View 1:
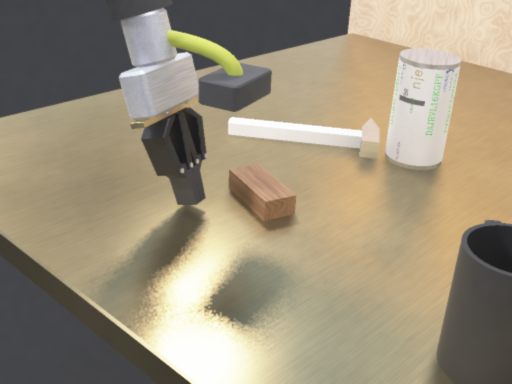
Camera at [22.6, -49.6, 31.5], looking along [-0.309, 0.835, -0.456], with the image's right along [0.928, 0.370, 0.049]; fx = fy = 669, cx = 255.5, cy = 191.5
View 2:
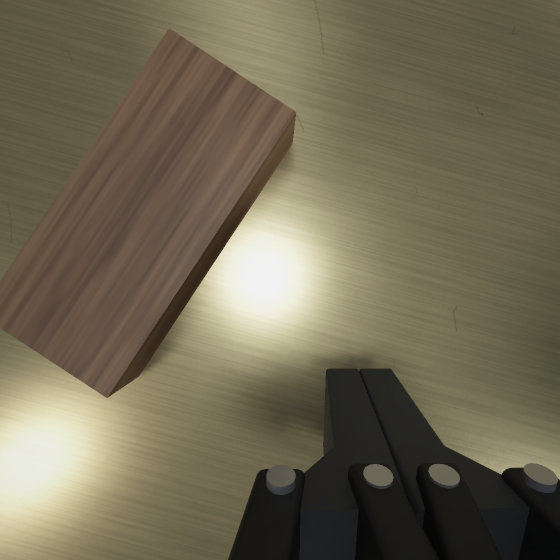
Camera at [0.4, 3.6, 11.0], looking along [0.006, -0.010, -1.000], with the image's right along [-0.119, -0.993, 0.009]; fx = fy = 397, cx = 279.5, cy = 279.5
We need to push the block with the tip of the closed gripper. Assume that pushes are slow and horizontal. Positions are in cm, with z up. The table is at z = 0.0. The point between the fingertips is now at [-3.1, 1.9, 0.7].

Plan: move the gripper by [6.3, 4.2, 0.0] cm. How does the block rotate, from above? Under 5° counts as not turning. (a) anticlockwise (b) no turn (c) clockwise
a
